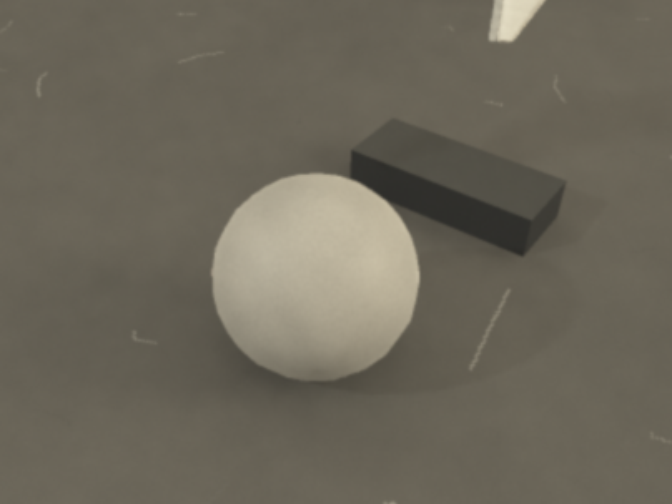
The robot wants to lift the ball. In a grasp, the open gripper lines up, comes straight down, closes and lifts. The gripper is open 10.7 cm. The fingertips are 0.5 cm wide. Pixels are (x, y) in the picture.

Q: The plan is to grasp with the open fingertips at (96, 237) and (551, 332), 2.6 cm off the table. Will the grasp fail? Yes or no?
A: No
